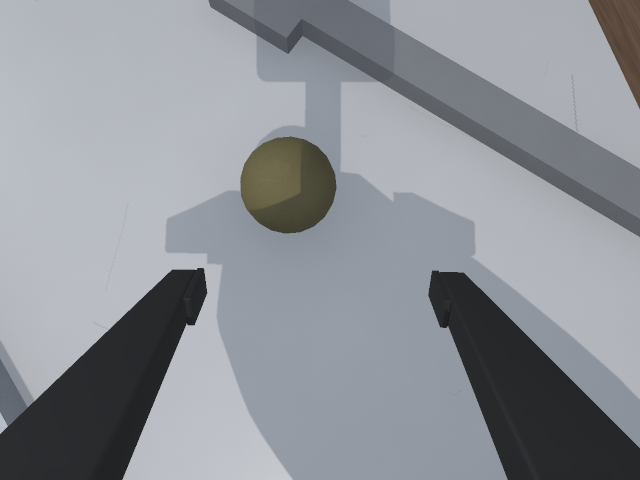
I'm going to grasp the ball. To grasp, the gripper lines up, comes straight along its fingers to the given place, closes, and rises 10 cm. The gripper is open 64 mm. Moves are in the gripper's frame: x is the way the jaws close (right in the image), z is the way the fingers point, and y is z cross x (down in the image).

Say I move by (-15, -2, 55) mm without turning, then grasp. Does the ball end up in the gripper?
No

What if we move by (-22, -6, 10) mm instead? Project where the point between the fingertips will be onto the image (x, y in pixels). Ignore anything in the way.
(246, 246)

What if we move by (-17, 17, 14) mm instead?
(267, 300)

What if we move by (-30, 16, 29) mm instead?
(234, 274)

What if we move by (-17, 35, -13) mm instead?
(260, 403)

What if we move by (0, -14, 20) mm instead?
(318, 207)

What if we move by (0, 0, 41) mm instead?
(318, 219)
